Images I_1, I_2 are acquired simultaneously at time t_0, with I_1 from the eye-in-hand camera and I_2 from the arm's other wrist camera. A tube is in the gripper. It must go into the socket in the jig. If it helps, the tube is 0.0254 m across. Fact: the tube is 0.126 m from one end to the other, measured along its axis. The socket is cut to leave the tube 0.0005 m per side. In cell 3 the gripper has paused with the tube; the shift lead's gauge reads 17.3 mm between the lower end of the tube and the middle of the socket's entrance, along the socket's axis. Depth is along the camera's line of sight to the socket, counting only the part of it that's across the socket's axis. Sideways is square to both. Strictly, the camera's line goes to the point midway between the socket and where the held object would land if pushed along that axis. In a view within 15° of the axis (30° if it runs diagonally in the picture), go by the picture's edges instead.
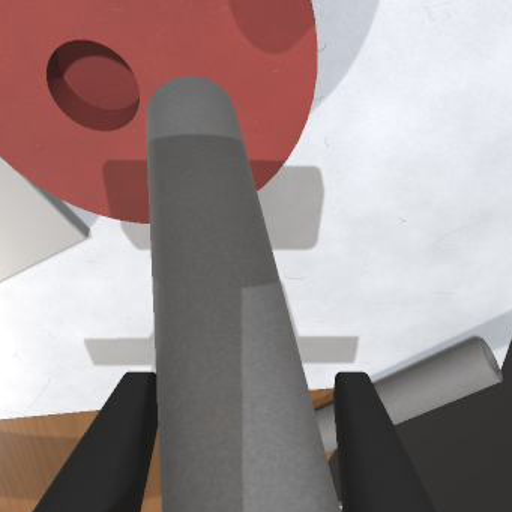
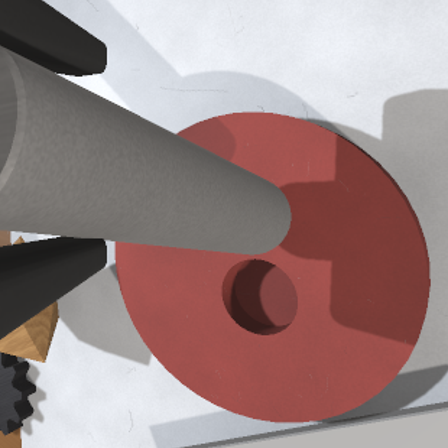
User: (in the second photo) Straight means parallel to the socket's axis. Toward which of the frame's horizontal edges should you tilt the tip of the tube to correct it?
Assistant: Toward the top edge

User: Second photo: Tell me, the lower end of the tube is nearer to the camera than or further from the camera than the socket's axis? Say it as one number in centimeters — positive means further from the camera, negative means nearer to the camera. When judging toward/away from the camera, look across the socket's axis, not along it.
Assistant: -1.57

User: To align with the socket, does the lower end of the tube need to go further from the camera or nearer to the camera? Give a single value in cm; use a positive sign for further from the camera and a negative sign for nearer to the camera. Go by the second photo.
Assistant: 1.57

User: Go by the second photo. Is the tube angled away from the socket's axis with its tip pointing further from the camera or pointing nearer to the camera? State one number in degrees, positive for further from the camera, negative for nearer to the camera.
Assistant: 3.9

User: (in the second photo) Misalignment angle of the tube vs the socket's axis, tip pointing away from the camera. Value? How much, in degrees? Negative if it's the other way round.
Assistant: 3.9
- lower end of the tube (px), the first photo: (192, 123)
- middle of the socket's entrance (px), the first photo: (93, 88)
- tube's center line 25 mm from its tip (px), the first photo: (199, 172)
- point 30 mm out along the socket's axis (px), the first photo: (72, 141)
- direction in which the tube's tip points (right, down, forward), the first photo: [-0.18, -0.77, 0.61]
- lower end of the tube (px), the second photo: (249, 215)
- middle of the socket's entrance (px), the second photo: (258, 296)
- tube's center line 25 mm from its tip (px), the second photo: (222, 207)
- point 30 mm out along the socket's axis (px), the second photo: (227, 314)
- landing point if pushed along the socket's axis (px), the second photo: (265, 212)
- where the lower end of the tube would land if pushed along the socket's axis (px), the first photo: (196, 94)
